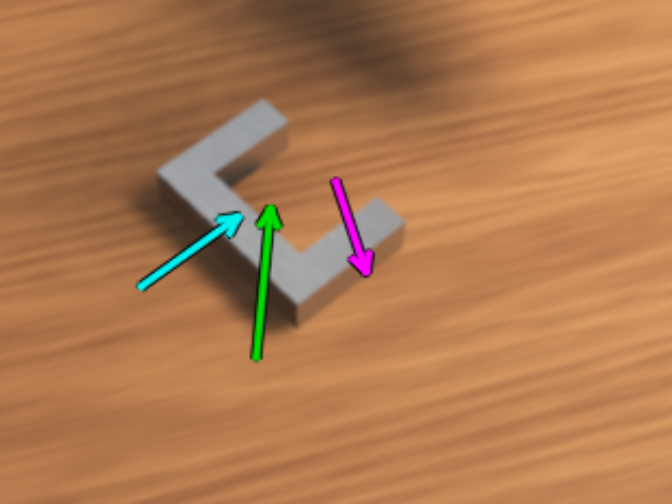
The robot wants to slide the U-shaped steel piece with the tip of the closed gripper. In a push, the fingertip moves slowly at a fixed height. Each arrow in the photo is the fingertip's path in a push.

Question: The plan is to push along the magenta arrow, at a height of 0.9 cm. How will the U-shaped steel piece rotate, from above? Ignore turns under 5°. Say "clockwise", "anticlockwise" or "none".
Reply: clockwise
